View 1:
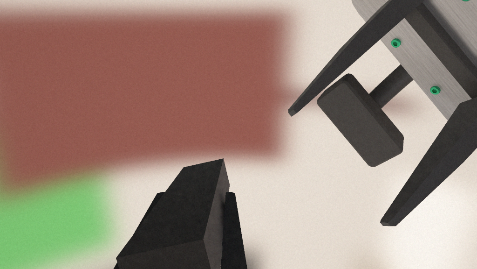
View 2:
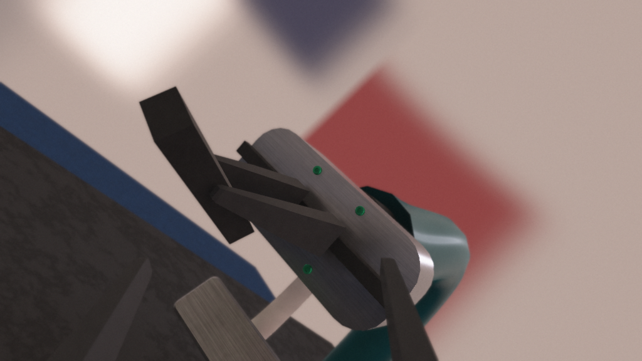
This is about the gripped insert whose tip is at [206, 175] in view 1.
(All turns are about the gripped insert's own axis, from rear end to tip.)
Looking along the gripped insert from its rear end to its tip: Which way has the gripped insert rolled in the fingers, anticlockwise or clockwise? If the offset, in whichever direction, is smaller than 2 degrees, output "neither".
anticlockwise
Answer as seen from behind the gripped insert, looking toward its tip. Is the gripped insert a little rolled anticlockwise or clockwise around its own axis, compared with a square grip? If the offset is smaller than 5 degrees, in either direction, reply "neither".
anticlockwise
